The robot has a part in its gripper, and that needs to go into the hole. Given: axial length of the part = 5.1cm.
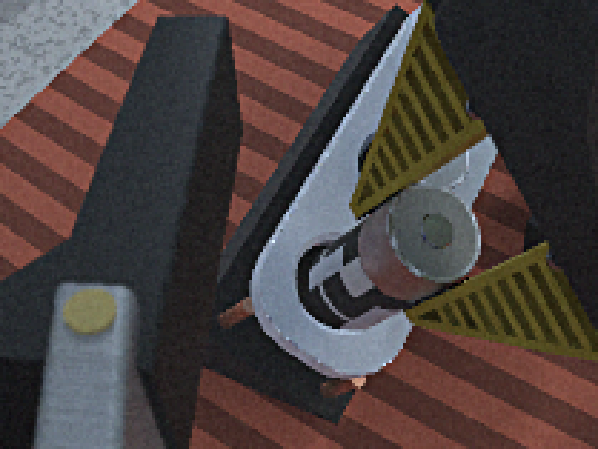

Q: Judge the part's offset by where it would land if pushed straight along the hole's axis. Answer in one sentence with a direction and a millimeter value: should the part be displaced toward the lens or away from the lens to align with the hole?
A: It should be displaced 7.0 mm away from the lens.
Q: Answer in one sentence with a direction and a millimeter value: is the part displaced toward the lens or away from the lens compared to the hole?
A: It is displaced 7.0 mm toward the lens.
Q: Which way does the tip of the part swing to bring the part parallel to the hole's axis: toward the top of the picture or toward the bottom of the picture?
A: up
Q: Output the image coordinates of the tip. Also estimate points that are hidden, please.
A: (350, 286)
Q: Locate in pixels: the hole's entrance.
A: (341, 282)
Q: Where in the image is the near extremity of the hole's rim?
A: (304, 302)
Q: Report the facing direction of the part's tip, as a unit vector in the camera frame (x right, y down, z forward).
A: [-0.47, 0.46, 0.75]
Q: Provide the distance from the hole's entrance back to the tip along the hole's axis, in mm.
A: 15.9 mm
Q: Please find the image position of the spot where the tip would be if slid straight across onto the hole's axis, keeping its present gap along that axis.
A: (364, 269)
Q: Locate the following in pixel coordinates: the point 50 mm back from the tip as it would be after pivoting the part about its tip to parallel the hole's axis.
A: (439, 237)
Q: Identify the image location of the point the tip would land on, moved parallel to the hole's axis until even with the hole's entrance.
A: (327, 299)
